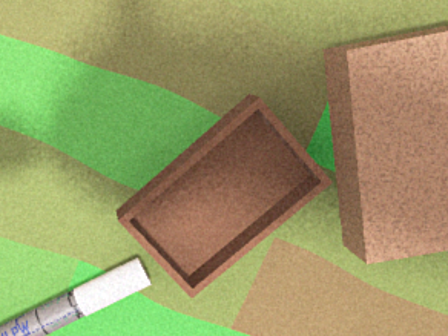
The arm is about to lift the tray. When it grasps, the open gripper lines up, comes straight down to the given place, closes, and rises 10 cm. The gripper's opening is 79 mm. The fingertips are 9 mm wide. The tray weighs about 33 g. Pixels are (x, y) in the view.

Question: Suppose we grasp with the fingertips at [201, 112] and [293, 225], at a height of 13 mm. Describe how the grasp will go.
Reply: It's held firmly, and lifts cleanly.
